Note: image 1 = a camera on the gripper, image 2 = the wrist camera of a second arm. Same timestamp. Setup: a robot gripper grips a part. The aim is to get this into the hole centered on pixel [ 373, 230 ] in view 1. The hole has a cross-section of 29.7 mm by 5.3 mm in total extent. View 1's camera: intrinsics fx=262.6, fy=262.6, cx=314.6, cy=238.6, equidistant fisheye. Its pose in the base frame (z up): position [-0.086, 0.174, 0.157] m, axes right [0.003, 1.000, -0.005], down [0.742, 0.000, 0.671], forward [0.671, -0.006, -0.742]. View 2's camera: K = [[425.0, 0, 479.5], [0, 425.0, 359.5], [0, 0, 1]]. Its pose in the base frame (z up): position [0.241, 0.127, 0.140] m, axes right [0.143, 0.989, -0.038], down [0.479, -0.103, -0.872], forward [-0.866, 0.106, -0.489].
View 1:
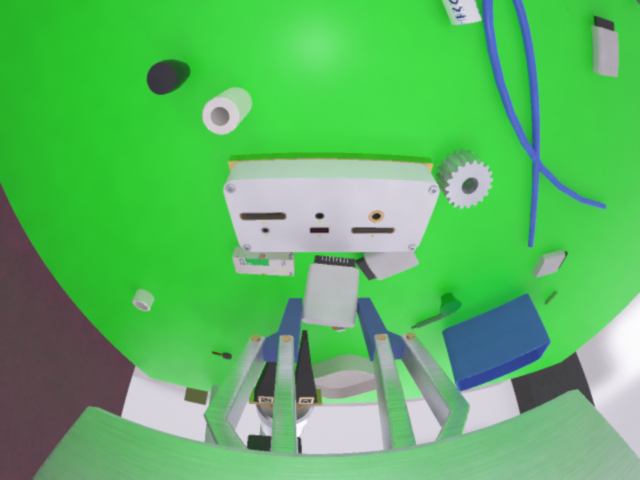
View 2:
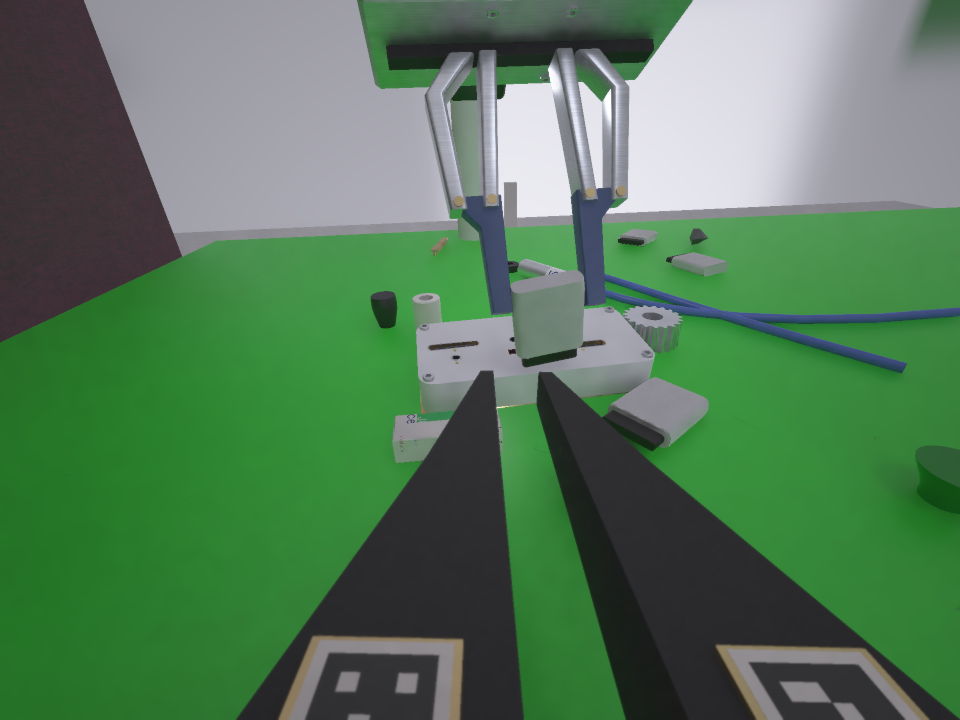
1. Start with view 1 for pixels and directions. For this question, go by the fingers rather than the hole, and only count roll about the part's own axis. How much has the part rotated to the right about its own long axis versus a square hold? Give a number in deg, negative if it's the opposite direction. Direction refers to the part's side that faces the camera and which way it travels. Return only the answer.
0
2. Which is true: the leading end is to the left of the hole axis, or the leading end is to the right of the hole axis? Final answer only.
Left
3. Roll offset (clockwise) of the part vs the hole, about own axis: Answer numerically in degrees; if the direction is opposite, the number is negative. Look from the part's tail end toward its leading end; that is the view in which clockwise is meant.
0
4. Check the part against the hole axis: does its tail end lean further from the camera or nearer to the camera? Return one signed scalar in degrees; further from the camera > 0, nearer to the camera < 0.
+5
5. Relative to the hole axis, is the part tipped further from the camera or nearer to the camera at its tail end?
Further
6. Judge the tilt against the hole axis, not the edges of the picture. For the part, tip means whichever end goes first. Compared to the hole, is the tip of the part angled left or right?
Right.
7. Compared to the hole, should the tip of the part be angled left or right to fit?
Left.
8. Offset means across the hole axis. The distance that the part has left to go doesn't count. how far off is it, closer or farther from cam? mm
farther, 16.5 mm
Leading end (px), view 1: x=335, y=258
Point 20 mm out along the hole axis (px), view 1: x=377, y=253
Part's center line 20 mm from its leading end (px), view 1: x=332, y=283
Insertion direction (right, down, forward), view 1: [0.00, -0.74, 0.68]
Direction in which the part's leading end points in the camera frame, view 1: [0.13, -0.80, 0.58]
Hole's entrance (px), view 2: x=580, y=344
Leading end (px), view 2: x=549, y=359
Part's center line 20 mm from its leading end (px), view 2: x=548, y=330
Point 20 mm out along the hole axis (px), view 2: x=583, y=314
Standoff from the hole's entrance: 7.1 mm
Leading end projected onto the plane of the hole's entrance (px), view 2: x=548, y=370
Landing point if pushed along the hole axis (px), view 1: x=334, y=250
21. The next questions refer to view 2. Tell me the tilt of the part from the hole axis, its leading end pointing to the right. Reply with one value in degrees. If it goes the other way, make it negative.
+4
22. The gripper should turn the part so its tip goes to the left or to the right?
So the tip goes to the left.
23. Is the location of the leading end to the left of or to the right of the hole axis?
Left
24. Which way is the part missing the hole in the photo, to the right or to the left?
It's missing it to the left.
